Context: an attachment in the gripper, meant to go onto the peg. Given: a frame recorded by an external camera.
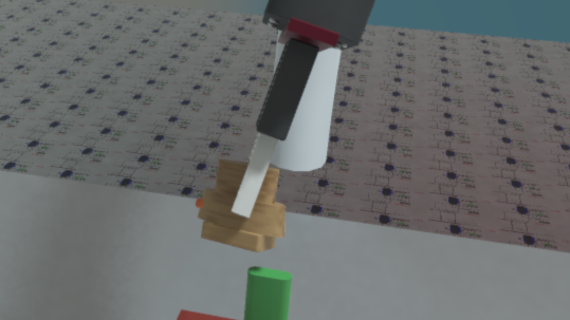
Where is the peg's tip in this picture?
[269, 273]

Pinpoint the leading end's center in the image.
[237, 242]

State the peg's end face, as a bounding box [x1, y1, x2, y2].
[247, 266, 292, 280]

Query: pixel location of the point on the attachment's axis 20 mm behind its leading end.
[242, 206]

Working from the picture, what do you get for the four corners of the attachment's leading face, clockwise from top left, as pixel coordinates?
[199, 237], [219, 233], [275, 248], [257, 252]

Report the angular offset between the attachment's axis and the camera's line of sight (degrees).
78

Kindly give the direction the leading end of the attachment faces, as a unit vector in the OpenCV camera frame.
[-0.12, 0.98, 0.13]

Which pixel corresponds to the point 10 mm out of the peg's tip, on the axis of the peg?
[271, 256]

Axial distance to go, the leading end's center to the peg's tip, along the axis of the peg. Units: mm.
12 mm

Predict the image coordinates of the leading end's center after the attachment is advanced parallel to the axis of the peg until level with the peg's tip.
[236, 263]

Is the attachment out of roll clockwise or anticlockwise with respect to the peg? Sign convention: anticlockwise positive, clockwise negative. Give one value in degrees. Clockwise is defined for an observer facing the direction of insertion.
-20

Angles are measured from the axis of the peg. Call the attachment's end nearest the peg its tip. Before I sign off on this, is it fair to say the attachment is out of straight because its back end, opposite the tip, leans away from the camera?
Yes

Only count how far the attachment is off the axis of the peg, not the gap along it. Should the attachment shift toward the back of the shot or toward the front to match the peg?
Toward the front

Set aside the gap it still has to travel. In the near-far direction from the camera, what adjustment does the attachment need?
Move it nearer the camera.

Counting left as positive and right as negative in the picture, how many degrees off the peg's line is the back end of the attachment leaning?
-3°

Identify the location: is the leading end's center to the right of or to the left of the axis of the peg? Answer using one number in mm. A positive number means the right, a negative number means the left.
-18

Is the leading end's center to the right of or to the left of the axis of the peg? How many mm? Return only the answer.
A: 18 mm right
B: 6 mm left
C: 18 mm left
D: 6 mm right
C

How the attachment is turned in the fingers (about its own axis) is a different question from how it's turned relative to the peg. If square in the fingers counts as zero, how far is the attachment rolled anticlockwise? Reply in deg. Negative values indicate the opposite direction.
-29
